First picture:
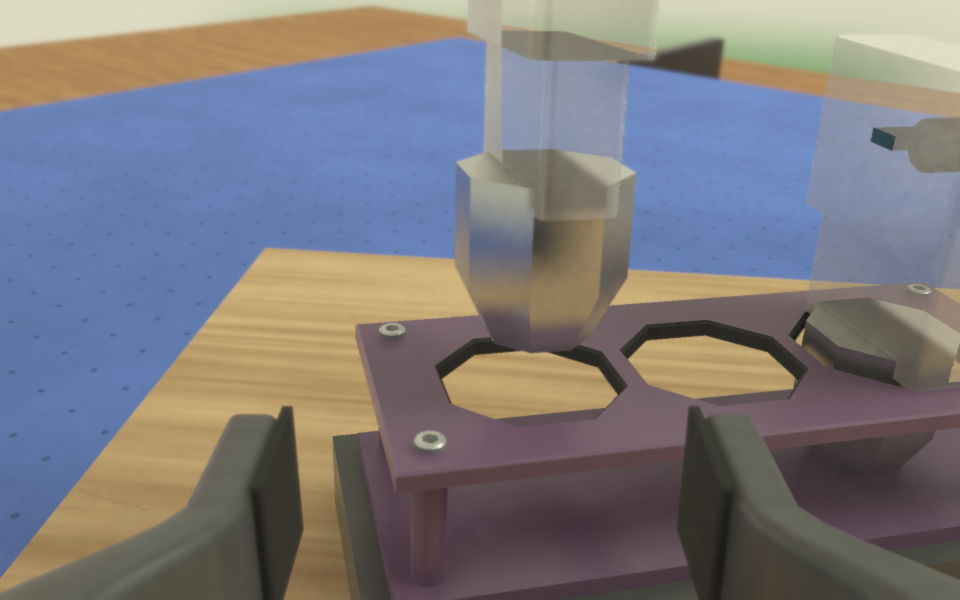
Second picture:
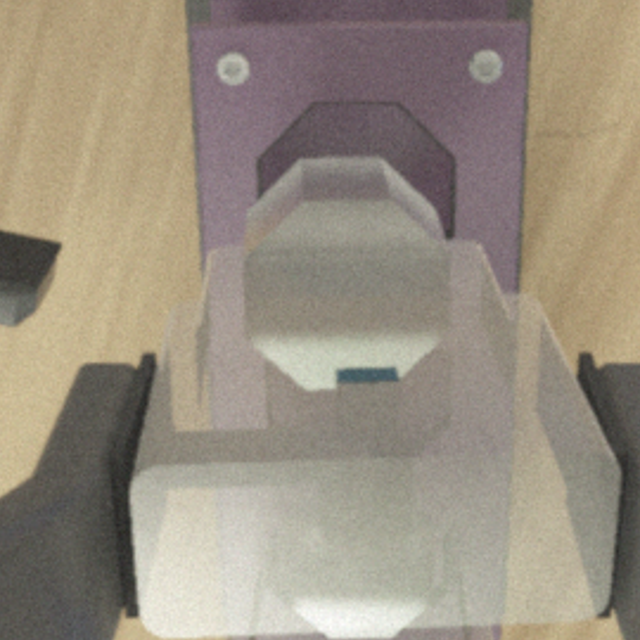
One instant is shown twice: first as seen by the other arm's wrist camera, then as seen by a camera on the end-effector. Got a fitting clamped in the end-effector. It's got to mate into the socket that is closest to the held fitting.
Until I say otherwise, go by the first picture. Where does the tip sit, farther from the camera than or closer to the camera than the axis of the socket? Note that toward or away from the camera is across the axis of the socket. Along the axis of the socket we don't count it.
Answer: closer
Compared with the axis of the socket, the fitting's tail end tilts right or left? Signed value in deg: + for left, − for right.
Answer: 1
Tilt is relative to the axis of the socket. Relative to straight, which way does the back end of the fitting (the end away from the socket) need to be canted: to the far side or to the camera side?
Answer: Camera side
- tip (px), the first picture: (536, 332)
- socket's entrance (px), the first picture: (529, 375)
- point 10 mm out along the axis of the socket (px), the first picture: (533, 317)
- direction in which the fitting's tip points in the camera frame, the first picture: [-0.03, 0.93, 0.35]
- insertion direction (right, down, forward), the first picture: [-0.03, 0.91, 0.41]
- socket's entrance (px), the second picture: (356, 198)
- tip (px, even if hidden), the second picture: (337, 219)
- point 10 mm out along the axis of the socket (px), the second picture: (356, 223)
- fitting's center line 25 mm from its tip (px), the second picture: (347, 298)
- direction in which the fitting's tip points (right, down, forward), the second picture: [-0.06, -0.35, 0.93]
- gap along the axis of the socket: 0.9 cm
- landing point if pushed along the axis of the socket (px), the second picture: (338, 197)
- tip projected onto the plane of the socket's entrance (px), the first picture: (533, 383)
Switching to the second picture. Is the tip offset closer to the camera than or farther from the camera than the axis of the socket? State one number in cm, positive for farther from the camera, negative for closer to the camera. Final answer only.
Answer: 0.0
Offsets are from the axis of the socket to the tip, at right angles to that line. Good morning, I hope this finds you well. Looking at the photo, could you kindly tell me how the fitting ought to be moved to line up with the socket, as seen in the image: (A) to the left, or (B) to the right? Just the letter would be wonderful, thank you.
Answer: B
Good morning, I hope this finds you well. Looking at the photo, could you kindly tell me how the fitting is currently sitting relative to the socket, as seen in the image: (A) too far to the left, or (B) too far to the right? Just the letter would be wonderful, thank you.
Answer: A
